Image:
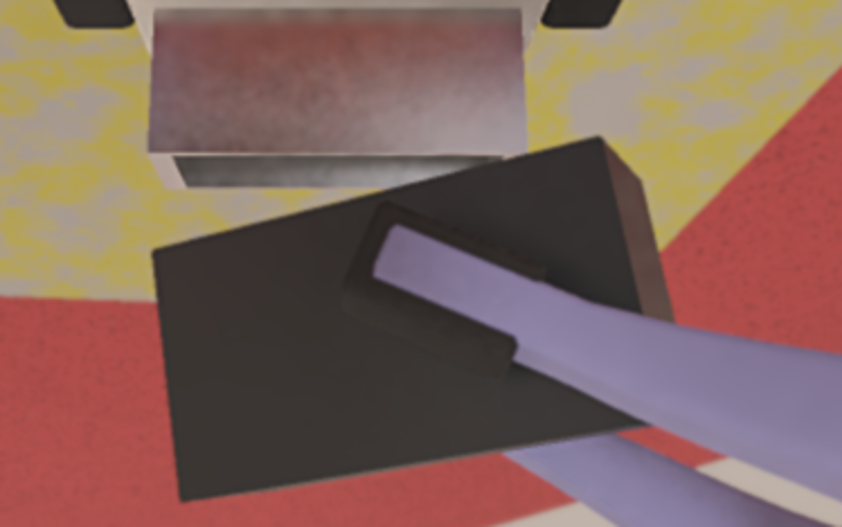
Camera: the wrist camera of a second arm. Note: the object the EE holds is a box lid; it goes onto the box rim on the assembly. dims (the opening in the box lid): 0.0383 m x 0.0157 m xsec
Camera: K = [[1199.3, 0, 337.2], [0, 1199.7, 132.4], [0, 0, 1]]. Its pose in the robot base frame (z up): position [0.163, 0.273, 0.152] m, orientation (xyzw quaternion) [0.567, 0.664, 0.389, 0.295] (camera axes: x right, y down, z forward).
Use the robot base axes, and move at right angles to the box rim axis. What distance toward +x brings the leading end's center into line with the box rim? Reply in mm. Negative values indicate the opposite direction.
8

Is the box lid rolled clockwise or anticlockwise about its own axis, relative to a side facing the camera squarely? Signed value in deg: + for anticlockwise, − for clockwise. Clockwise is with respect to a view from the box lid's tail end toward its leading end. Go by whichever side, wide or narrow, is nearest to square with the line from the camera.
18

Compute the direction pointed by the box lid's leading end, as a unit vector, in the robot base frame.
[-0.23, -0.15, -0.96]

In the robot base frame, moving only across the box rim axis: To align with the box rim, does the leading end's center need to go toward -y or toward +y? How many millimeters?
5 mm -y

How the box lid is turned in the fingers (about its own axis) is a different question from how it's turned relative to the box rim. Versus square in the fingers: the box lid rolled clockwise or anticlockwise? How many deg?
24° anticlockwise

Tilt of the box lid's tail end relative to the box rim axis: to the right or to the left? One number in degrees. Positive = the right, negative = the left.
9

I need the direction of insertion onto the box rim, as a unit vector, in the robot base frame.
[-0.26, 0.00, -0.97]

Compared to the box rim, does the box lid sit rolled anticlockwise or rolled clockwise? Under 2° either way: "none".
Anticlockwise

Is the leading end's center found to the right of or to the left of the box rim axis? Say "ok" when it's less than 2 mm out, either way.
Right

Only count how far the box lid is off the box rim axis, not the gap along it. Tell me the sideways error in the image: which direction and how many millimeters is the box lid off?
Right, 6 mm

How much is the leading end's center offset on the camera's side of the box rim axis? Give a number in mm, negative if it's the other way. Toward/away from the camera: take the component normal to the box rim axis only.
7

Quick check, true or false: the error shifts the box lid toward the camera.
True

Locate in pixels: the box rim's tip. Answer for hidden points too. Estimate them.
[337, 172]

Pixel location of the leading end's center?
[400, 212]

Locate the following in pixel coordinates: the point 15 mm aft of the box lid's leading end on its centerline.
[427, 369]

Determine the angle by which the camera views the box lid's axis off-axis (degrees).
77

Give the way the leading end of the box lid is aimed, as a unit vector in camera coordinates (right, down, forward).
[-0.16, -0.94, 0.29]

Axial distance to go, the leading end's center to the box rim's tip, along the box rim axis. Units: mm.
6 mm

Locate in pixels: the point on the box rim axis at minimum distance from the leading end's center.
[337, 228]

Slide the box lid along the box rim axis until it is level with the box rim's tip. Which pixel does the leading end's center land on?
[399, 153]

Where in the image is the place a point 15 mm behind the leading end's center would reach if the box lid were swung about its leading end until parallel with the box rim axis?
[402, 371]

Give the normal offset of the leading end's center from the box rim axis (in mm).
9
